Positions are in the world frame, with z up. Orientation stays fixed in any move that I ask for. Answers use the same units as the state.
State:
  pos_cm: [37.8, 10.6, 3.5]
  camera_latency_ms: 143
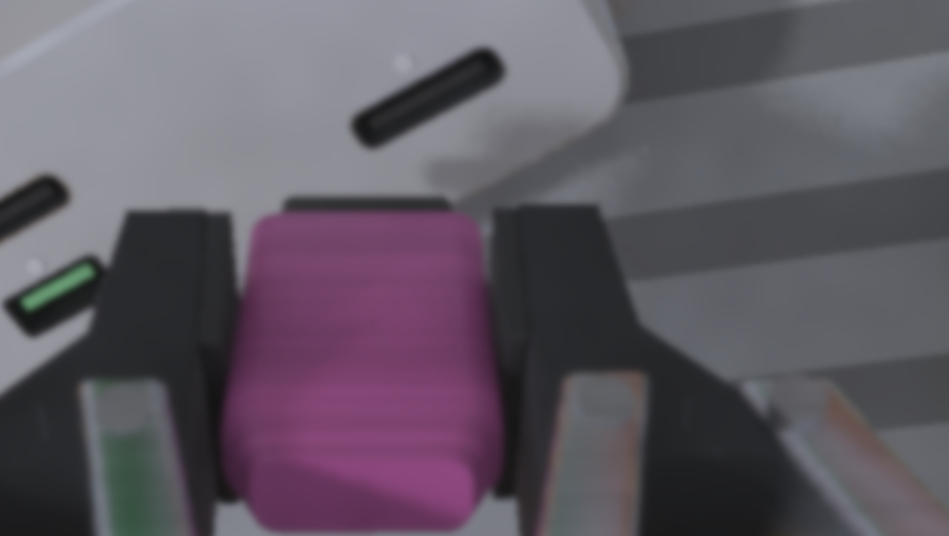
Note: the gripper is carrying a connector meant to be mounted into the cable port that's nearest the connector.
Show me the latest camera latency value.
143 ms
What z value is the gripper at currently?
3.5
